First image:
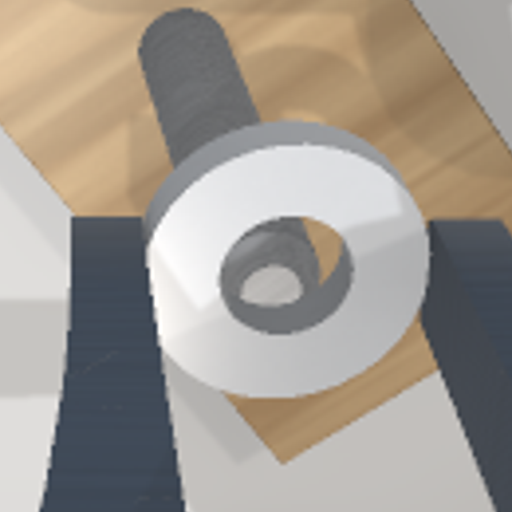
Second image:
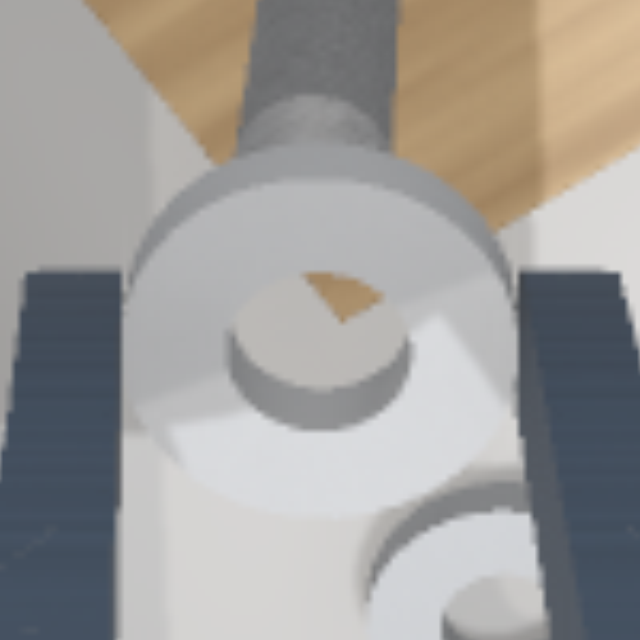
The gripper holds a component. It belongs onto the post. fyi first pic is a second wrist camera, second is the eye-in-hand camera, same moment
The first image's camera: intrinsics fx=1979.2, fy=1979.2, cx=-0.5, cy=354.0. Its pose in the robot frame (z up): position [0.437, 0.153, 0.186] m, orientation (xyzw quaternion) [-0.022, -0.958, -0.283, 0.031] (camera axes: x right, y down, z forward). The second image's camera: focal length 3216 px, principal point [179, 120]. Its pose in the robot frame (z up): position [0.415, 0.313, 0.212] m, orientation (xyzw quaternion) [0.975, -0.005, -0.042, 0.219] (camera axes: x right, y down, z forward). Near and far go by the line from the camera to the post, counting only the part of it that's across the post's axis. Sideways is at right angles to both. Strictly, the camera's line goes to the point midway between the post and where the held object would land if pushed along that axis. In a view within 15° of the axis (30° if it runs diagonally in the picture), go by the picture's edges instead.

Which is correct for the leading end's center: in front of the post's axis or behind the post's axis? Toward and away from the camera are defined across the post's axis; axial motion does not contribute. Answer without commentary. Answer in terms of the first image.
In front
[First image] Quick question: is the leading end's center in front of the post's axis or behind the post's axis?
In front
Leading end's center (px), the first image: [276, 248]
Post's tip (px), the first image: [271, 292]
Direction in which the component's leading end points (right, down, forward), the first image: [-0.05, -0.52, 0.85]
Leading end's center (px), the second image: [320, 311]
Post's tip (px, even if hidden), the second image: [310, 181]
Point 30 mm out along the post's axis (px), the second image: [282, 464]
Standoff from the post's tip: 4 mm
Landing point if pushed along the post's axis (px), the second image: [323, 280]
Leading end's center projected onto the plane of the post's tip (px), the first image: [267, 224]
